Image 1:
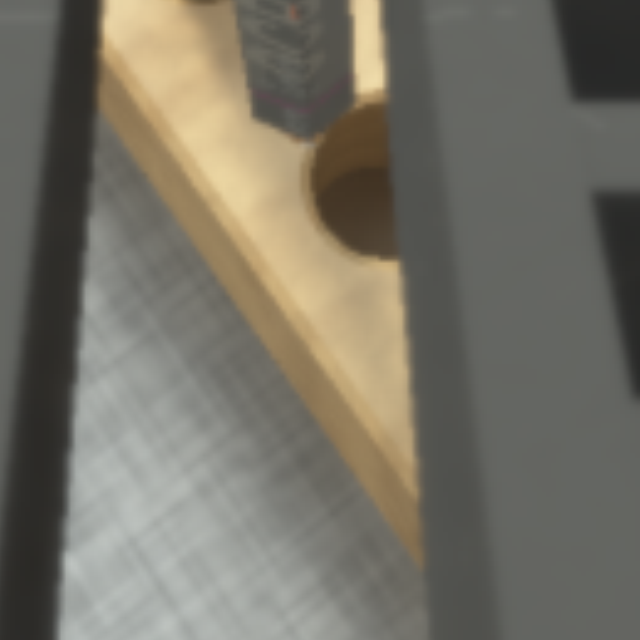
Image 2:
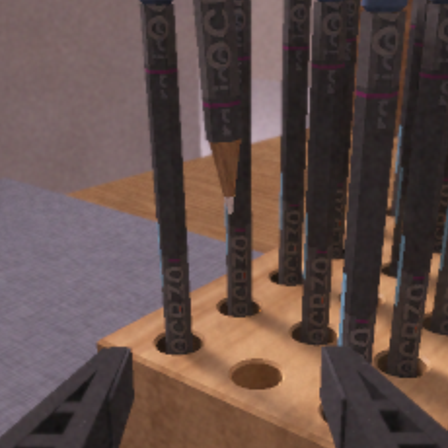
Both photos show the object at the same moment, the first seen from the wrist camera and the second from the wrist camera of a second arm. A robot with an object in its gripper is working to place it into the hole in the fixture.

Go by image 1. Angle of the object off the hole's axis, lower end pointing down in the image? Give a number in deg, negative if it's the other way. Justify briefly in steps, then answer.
Lower end at (306, 143)
30 mm back along its center line: (295, 31)
If it were straight, that would be at (314, 56)
The difference has a component of 25.7 px up in the image
At about 14.9 px/mm, that's 25.7 / 14.9 = 1.7 mm
Its tail end leans asin(1.7 / 30) = 3° that way, so its lower end points down in the image
Answer: 3
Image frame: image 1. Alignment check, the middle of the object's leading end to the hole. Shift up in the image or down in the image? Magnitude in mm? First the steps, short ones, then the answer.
Lower end at (306, 143), hole at (387, 178)
Gap along the axis ≈ 51.5 mm
Pushed straight in, it lands at (297, 250)
Its miss has a component of 72.1 px down in the image
Scale that way ≈ 10.97 px/mm
Offset = 72.1 / 10.97 = 6.6 mm
Answer: up, 6.6 mm
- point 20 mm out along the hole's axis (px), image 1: (397, 136)
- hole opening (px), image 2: (257, 373)
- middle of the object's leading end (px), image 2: (230, 213)
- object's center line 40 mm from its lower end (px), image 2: (215, 32)
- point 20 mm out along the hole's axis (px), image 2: (257, 312)
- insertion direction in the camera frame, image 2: [0.01, 0.87, 0.49]
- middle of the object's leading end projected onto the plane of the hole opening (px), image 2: (234, 390)
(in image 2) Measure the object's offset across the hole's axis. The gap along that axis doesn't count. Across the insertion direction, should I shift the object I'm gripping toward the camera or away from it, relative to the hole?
I should shift it away from the camera.
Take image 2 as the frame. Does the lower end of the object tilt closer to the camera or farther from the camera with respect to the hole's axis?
closer
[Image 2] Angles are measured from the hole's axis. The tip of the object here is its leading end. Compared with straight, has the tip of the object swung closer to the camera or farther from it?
closer
